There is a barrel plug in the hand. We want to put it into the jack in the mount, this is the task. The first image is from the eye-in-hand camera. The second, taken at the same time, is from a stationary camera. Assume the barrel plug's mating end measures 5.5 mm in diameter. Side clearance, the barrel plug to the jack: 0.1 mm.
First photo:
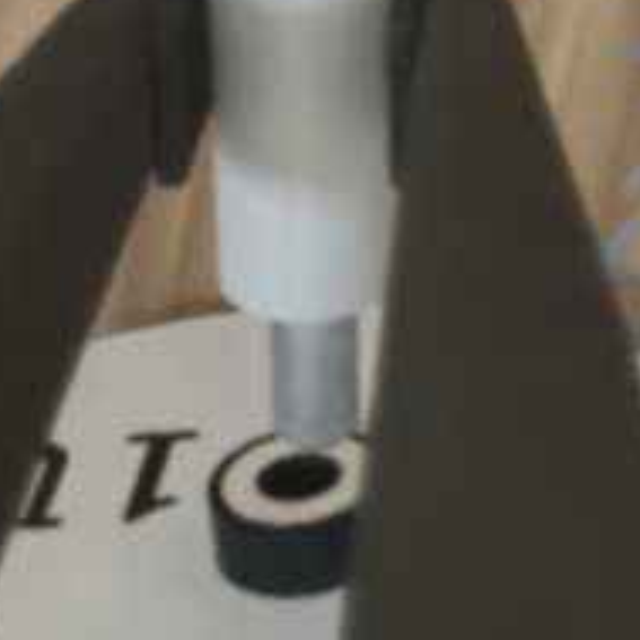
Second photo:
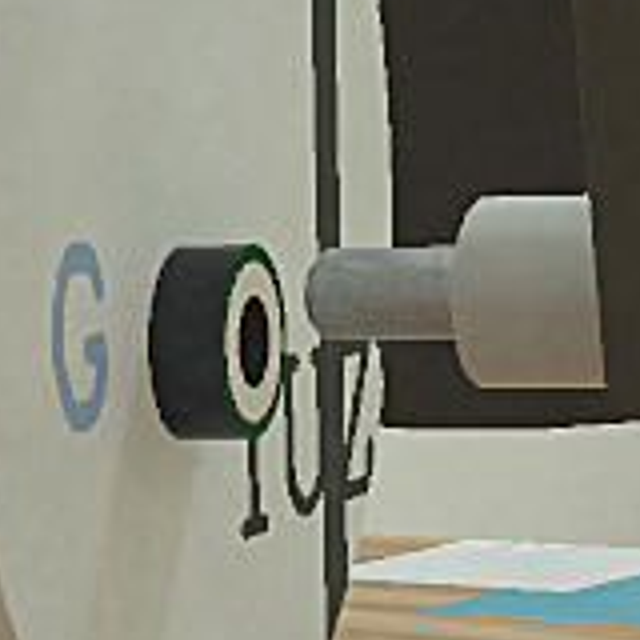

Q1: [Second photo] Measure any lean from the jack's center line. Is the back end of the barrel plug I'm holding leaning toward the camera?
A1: Yes.
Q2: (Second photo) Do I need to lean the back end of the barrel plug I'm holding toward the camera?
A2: No.
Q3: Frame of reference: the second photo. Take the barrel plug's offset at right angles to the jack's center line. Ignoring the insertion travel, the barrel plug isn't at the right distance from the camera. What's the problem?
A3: It's too close to the camera.
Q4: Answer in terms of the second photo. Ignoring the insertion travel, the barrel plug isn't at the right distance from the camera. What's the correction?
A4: Move it farther from the camera.
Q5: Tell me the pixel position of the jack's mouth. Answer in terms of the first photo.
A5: [299, 477]
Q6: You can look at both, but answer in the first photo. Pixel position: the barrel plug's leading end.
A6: [317, 433]
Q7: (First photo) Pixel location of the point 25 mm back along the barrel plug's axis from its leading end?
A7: [306, 62]
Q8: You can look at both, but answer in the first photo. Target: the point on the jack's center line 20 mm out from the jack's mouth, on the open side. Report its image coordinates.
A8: [266, 194]
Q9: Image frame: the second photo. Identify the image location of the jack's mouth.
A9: [253, 342]
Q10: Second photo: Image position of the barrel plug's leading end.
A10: [317, 294]
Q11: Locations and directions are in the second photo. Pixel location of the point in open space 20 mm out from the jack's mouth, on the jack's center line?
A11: [566, 338]
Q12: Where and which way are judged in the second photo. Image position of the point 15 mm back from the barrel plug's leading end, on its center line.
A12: [549, 292]
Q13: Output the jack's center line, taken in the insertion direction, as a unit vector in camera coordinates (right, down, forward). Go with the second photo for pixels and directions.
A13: [-0.90, -0.06, 0.42]
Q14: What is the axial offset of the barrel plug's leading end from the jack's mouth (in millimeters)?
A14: 5.0 mm
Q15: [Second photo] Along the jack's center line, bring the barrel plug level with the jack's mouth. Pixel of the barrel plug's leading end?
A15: [240, 295]
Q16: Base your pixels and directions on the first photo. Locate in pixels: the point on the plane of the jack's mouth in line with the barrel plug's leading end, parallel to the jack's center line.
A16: [324, 503]
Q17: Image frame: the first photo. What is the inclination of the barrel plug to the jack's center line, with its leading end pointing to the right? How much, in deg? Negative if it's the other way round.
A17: -4
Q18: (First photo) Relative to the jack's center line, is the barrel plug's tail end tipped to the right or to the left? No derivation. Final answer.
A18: right
